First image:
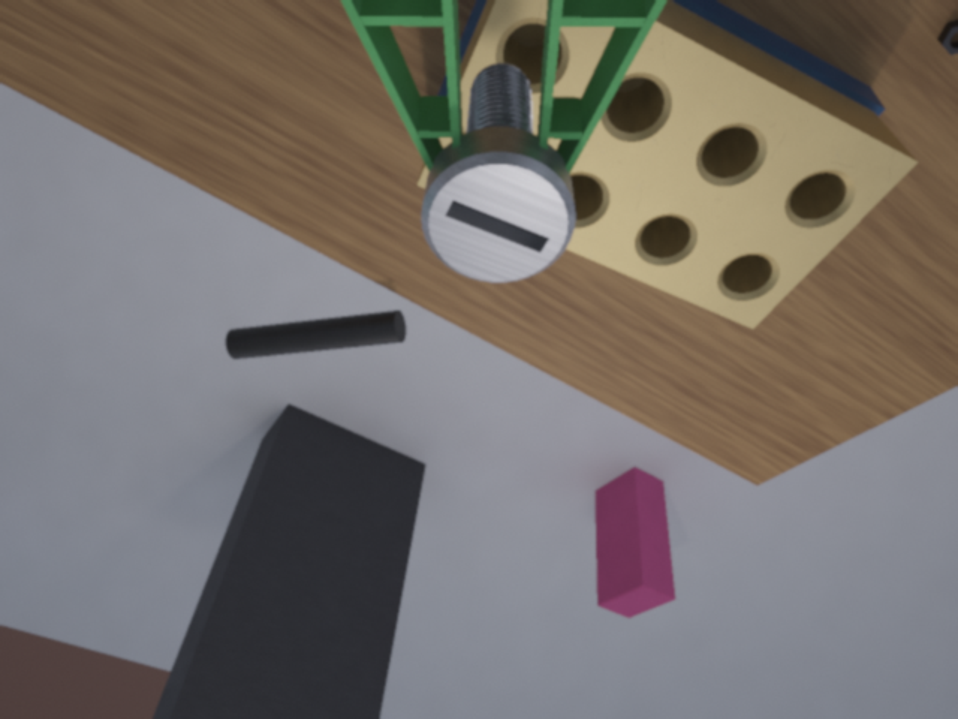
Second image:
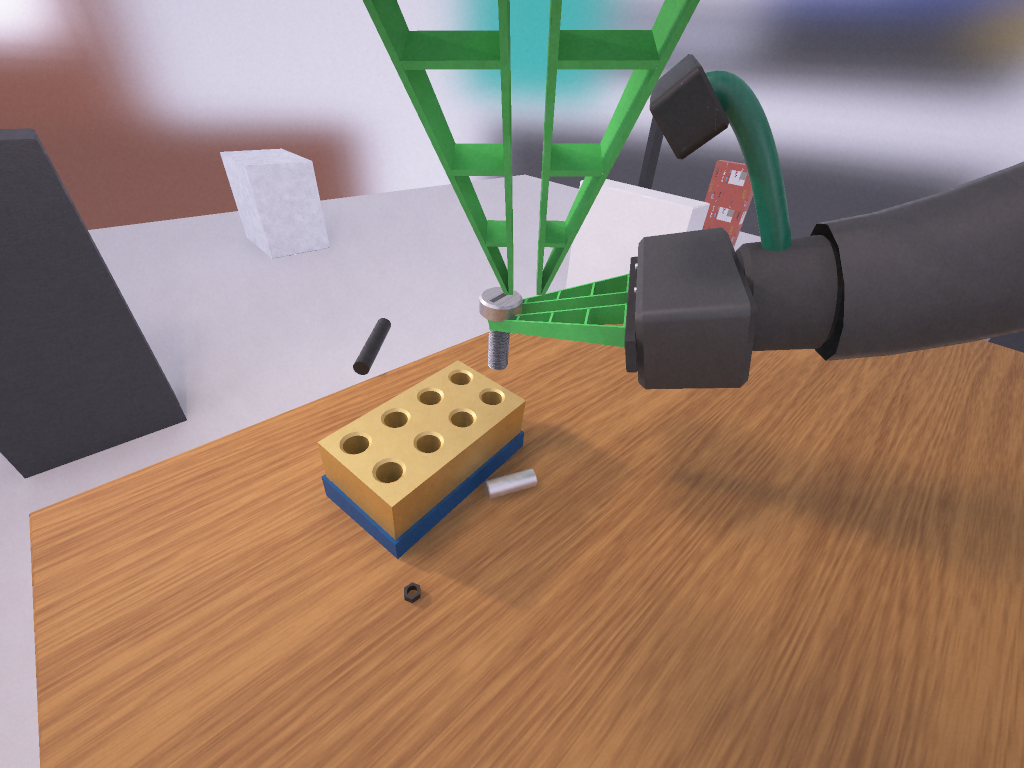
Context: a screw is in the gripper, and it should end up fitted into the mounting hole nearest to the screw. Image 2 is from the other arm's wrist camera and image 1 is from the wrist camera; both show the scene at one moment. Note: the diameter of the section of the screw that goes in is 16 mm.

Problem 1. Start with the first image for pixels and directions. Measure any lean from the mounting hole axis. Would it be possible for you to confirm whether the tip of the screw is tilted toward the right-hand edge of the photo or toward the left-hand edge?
It is tilted toward the left-hand edge.
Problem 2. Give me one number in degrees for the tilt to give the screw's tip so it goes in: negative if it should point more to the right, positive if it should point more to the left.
-2°
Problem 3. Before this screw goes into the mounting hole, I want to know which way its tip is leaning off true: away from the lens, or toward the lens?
Toward the lens
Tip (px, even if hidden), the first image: (500, 92)
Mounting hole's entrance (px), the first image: (532, 57)
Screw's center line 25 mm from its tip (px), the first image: (499, 139)
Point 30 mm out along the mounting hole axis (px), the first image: (531, 99)
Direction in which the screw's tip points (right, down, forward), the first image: [0.03, -0.71, 0.70]
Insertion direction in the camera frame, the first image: [0.07, -0.68, 0.73]
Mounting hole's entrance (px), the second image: (492, 396)
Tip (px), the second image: (497, 364)
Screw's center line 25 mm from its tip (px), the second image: (499, 338)
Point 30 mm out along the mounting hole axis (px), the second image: (495, 366)
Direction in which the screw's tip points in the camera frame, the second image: [-0.06, 0.76, 0.65]
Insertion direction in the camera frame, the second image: [-0.11, 0.77, 0.63]
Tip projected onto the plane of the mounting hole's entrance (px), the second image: (494, 390)
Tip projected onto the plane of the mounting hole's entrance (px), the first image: (504, 56)
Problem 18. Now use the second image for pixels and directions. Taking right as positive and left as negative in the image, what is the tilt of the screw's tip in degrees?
3°
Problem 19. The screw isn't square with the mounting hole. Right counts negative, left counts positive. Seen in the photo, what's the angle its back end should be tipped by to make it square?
-3°
